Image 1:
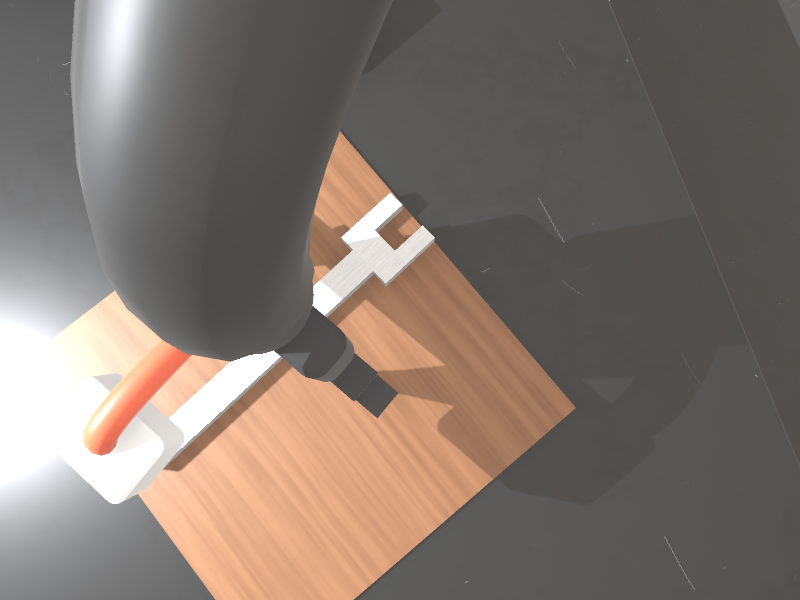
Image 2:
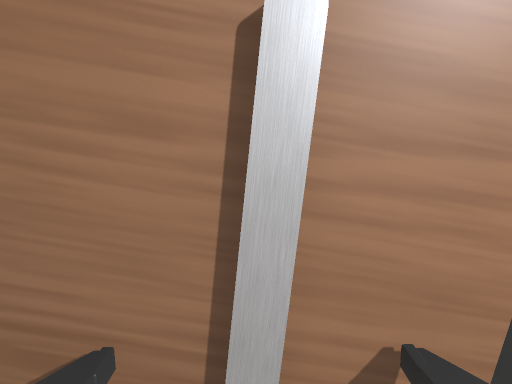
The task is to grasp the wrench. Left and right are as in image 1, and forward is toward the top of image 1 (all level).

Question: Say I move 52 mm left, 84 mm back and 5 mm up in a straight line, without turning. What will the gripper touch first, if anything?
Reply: Nothing
